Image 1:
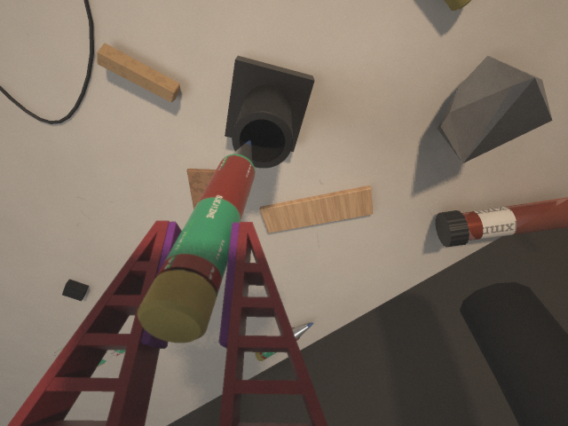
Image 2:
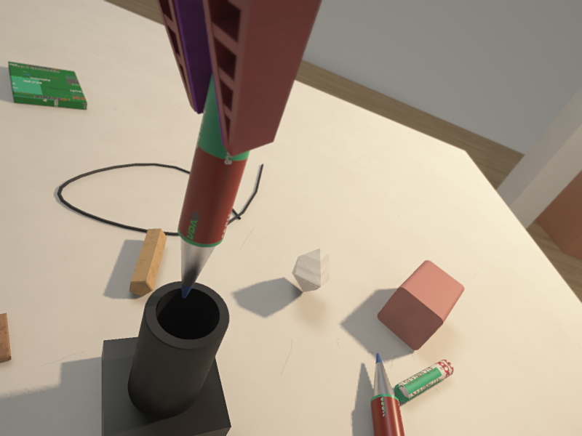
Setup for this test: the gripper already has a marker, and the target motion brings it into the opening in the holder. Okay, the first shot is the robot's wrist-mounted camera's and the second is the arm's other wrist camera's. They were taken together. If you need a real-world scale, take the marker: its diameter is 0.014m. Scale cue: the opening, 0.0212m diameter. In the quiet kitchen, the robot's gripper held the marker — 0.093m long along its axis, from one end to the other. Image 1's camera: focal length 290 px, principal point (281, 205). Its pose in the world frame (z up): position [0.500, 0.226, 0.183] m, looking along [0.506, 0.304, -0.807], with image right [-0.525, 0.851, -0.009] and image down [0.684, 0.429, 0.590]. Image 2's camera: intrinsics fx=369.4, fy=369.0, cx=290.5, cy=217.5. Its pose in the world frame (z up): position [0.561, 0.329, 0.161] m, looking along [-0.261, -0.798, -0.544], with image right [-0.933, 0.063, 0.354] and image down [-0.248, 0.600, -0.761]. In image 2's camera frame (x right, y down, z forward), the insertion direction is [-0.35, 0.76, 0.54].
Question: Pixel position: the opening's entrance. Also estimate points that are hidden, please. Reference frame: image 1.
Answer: (262, 141)

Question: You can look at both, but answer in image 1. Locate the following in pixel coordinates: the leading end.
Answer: (249, 141)

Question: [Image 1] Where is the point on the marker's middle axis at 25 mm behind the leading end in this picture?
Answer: (238, 167)

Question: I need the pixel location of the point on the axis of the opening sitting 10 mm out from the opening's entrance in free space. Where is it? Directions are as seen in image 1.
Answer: (260, 151)

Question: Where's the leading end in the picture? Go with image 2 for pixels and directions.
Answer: (183, 296)

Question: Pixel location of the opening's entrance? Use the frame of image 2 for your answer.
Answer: (188, 312)

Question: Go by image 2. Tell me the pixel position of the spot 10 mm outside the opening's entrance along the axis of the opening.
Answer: (195, 292)

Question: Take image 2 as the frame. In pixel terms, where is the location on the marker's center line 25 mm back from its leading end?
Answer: (198, 240)

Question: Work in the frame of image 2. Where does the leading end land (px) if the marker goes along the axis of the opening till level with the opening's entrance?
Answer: (183, 298)

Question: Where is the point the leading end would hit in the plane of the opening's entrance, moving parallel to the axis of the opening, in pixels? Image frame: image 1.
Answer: (249, 140)

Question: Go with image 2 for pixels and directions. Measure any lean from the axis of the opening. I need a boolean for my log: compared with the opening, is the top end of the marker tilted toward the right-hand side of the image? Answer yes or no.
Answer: no

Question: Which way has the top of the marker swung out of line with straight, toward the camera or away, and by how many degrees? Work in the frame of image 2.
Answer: Away from the camera, 4°

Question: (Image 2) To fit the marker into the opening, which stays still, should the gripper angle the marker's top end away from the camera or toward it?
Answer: Angle the top end 4 degrees toward the camera.

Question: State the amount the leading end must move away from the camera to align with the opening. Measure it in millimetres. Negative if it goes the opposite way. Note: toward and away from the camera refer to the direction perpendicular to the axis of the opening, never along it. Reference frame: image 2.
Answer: -4.9

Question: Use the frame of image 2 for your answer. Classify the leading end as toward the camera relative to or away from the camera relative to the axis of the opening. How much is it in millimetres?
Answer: 4.9 mm away

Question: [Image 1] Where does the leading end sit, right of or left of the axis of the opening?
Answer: Left
